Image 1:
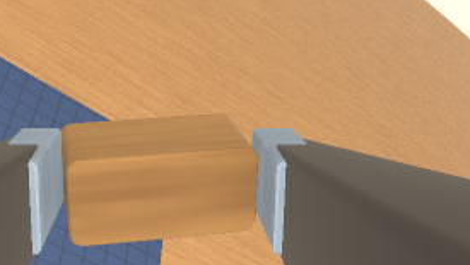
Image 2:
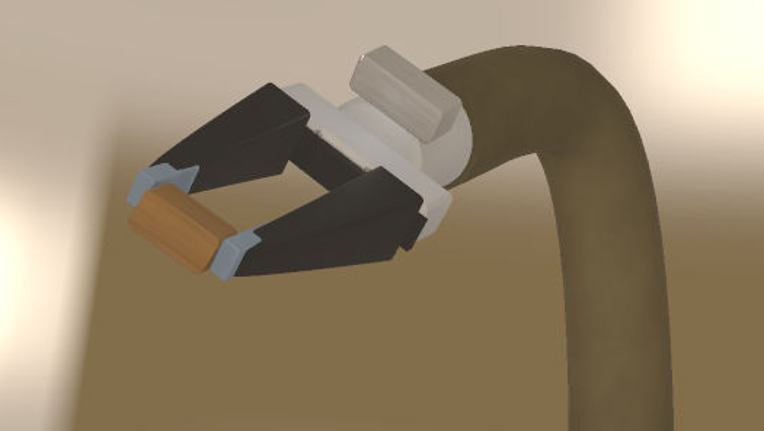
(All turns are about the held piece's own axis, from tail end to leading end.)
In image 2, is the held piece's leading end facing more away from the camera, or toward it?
toward
